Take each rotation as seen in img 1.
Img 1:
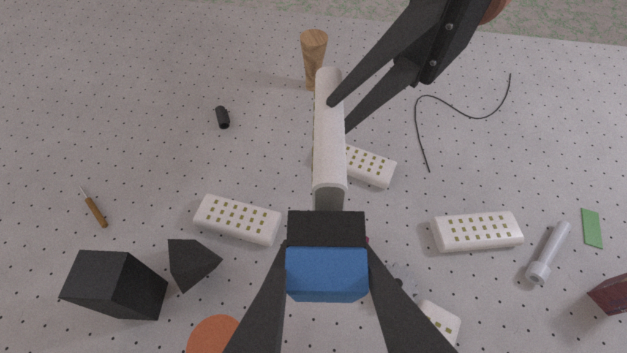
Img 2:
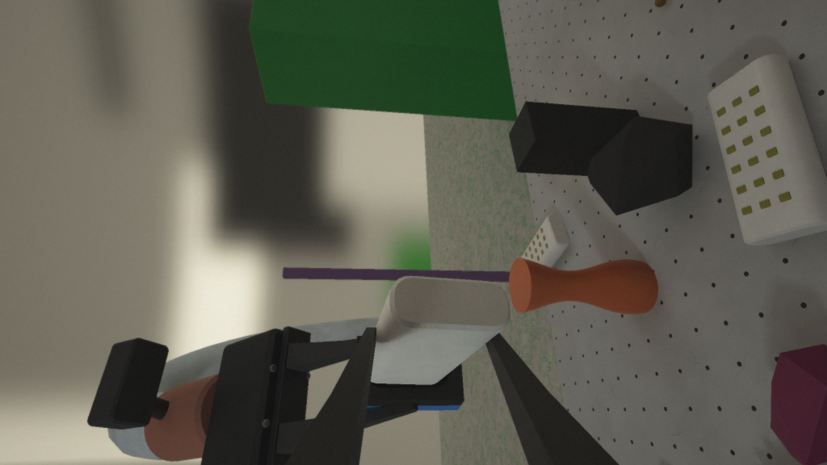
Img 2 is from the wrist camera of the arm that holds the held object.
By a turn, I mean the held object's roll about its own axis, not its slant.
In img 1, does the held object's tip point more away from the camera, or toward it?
toward
